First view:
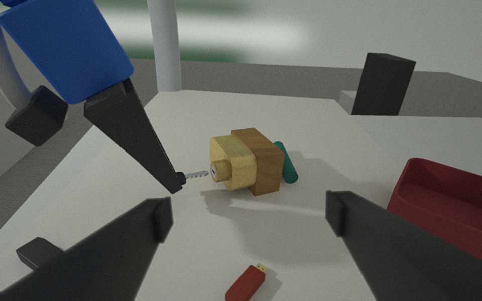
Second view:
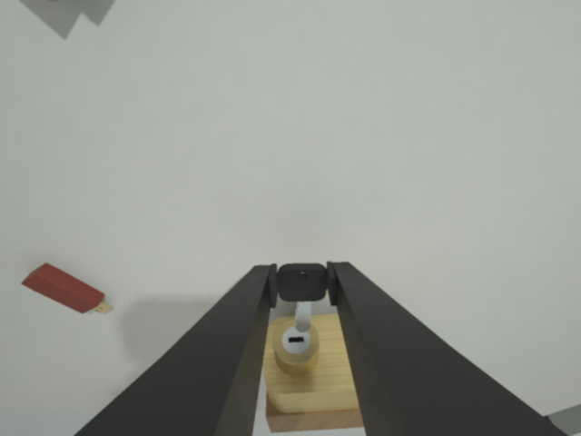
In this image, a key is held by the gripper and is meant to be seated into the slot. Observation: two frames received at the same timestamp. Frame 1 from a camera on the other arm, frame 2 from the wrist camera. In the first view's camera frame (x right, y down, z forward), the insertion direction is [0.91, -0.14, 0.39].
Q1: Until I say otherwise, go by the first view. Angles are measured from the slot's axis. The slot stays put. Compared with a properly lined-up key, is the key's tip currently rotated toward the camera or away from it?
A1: The tip is rotated 2.2° toward the camera.

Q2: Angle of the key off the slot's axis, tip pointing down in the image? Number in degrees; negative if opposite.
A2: -1.1

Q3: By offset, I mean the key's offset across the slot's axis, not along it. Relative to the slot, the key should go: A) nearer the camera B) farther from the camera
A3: A

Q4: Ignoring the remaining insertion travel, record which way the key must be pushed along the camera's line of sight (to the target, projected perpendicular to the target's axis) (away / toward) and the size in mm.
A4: Toward, 4 mm
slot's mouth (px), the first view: (213, 171)
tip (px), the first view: (208, 172)
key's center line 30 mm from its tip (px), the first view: (178, 178)
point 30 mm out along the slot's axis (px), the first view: (184, 177)
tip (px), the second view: (302, 330)
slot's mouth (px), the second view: (295, 339)
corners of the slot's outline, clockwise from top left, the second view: (287, 337), (303, 336), (304, 342), (288, 342)
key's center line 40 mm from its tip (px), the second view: (302, 270)
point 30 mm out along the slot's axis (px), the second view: (293, 302)
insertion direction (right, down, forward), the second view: [0.04, 0.78, 0.63]
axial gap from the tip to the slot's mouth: 5 mm
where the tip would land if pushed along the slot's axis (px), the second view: (302, 335)
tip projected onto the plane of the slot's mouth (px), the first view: (212, 171)

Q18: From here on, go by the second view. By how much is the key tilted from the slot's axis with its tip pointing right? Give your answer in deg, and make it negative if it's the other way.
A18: -1.2
